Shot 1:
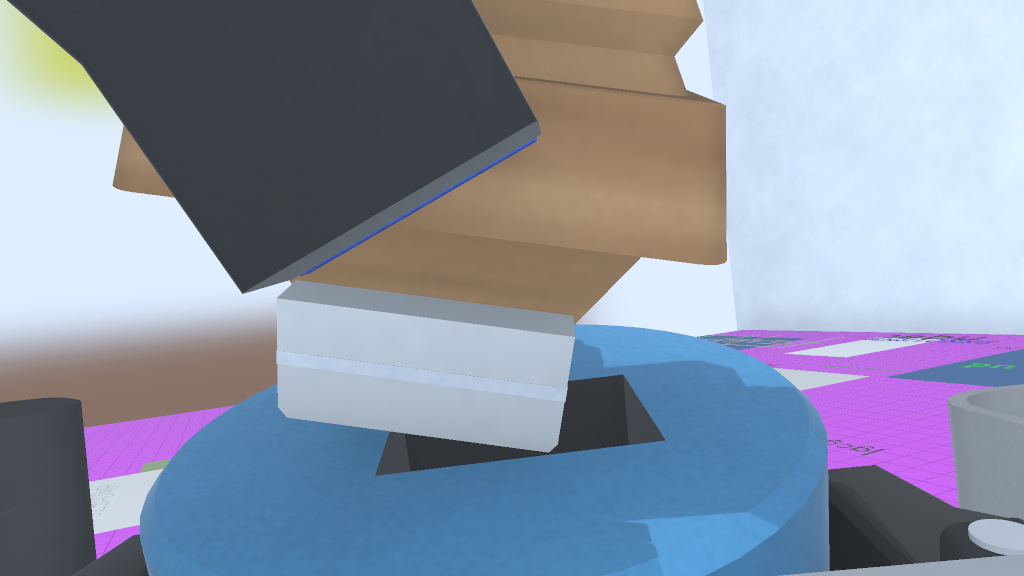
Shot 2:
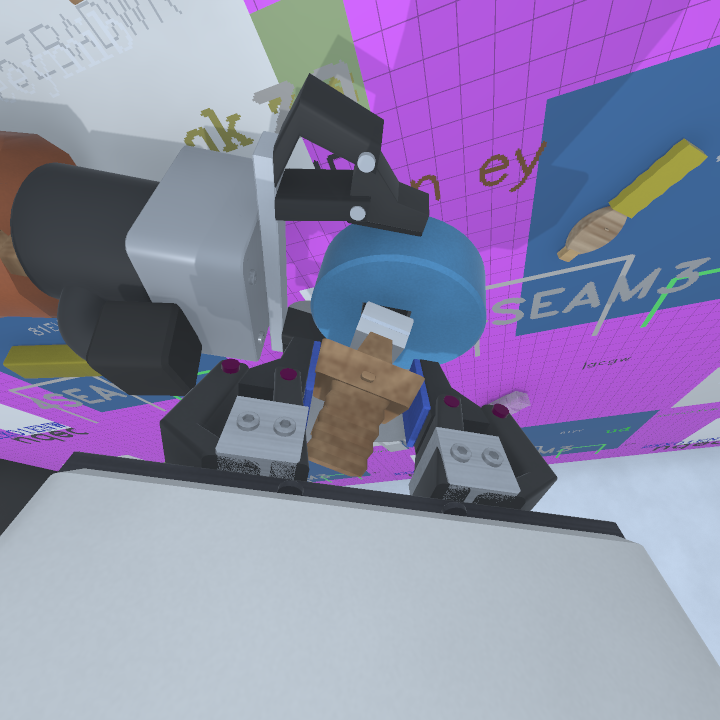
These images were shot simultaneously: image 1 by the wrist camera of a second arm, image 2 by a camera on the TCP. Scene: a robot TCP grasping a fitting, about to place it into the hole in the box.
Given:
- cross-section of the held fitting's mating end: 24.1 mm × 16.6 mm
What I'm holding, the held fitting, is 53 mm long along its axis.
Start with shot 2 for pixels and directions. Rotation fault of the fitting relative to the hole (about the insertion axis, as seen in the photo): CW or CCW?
CW

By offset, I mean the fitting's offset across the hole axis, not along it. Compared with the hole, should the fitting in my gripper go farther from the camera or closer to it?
It should go farther from the camera.

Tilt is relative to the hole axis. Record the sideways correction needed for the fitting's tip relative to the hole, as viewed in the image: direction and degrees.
Left, 10.3°

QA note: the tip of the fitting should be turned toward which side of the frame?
Left

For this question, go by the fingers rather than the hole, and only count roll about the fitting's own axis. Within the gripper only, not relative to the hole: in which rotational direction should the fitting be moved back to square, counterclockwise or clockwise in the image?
Clockwise

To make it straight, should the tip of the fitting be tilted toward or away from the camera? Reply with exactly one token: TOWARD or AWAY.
AWAY

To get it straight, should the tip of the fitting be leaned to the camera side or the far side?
Lean it 11.9° to the far side.

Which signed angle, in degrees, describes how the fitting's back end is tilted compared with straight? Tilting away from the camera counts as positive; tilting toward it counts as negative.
+11.9°
